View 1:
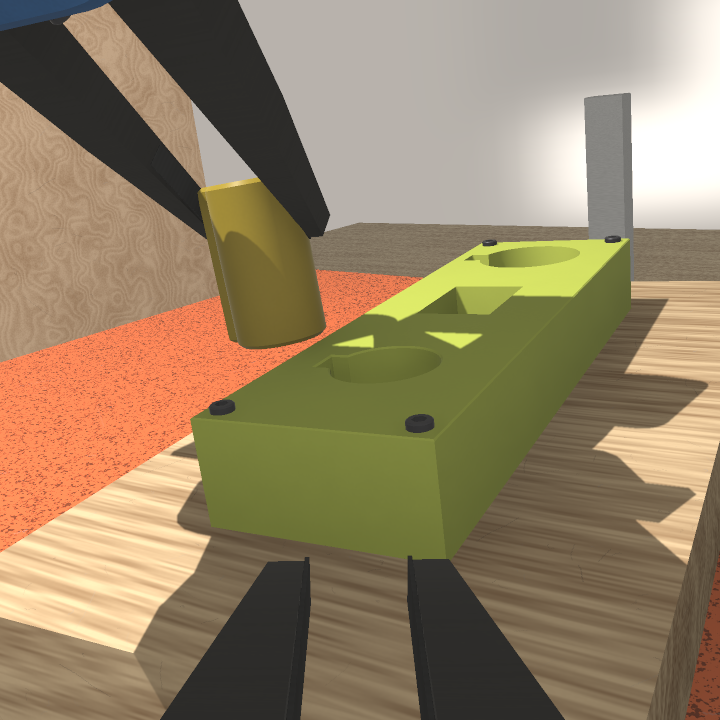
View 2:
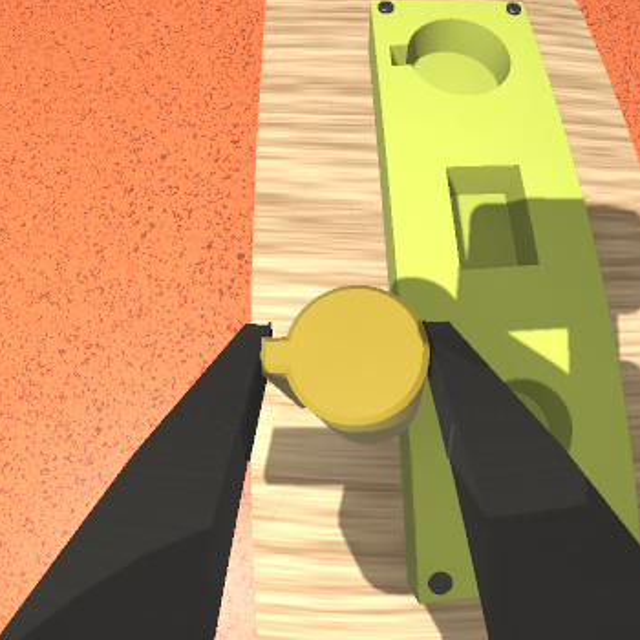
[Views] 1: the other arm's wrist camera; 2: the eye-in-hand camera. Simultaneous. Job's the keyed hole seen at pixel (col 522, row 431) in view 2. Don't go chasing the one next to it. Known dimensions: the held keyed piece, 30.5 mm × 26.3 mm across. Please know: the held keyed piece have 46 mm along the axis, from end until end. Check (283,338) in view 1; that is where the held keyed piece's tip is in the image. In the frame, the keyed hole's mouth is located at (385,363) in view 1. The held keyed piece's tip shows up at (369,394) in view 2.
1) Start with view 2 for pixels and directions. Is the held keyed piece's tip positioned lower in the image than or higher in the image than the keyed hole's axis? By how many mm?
12 mm higher
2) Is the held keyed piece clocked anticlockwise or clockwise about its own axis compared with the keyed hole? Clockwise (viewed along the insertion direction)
clockwise
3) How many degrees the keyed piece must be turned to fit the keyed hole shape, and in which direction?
2° counterclockwise
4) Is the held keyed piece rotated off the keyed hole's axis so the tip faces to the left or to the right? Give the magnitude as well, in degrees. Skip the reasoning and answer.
5 degrees right
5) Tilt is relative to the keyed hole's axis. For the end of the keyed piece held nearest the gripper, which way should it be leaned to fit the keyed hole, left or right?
right
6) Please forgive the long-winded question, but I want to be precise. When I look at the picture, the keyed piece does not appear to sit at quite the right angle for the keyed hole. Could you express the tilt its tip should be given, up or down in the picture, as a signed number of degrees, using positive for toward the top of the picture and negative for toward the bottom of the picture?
+2°
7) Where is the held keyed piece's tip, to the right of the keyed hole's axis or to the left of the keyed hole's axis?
left
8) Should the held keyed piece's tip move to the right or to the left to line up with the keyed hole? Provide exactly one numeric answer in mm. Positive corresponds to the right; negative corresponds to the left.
40
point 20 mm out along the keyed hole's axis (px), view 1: (376,288)
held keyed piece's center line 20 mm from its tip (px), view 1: (269,271)
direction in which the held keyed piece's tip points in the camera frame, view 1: [0.18, 0.95, 0.24]
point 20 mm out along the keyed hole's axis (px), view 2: (547,424)
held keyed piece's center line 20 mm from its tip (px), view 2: (364,379)
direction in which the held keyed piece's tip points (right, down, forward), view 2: [0.09, 0.49, 0.87]
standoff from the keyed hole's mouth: 2 mm
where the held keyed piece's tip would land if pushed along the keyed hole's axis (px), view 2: (368,395)
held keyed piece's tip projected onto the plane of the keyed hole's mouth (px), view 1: (284,343)
